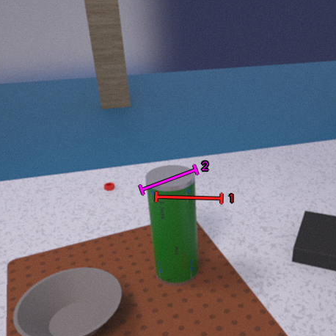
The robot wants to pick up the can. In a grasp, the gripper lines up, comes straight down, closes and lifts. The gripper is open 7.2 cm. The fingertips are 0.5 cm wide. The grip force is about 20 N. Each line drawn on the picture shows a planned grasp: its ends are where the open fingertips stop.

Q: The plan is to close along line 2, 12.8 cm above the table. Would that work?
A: Yes.
